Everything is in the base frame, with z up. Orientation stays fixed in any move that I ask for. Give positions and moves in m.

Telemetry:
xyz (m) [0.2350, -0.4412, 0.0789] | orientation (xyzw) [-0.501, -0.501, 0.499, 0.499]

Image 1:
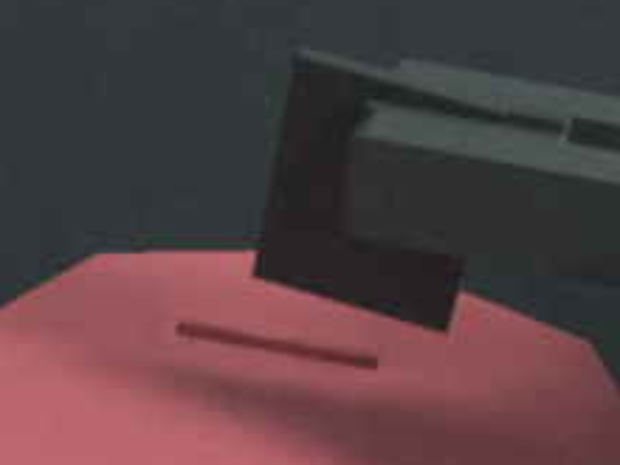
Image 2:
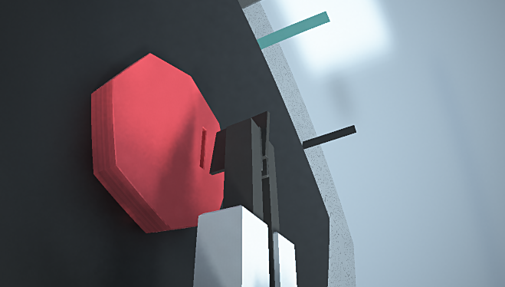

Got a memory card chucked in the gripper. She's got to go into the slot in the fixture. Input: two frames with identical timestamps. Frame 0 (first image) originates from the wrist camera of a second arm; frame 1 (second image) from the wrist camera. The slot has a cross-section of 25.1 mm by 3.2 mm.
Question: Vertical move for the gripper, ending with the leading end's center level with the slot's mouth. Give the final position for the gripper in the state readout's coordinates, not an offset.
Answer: [0.2350, -0.4412, 0.0694]
